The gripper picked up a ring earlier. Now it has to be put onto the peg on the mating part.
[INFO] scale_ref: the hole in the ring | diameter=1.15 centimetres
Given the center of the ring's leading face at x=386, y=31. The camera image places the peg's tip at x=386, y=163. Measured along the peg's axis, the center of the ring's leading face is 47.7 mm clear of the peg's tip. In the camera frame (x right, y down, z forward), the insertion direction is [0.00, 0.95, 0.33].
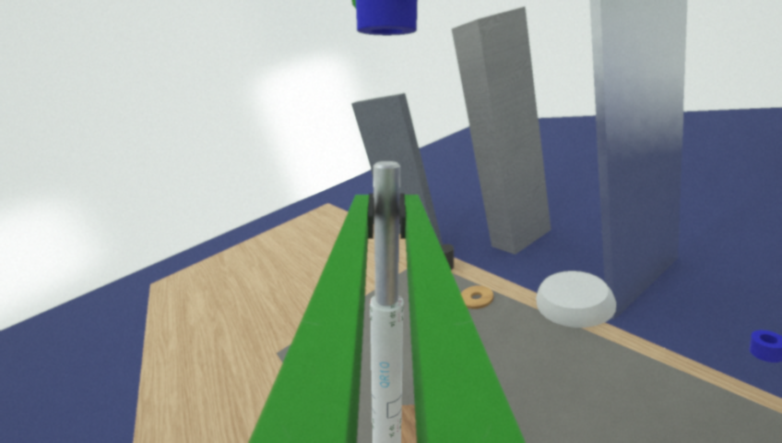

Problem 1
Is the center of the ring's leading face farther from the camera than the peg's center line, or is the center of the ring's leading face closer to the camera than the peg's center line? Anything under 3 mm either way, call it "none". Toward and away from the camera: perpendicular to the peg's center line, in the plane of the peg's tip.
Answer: none
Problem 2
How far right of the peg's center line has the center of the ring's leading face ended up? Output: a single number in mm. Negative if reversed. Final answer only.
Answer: 0.0
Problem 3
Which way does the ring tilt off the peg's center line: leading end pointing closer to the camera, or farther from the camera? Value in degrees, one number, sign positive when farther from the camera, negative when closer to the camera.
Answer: 0
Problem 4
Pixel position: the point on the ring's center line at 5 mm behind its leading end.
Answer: x=386, y=15
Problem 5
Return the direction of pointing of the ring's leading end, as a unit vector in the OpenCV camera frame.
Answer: [0.00, 0.95, 0.33]
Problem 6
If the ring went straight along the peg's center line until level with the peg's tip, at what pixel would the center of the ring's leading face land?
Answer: x=386, y=163
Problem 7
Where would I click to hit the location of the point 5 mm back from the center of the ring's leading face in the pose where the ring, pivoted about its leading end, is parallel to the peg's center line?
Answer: x=386, y=15
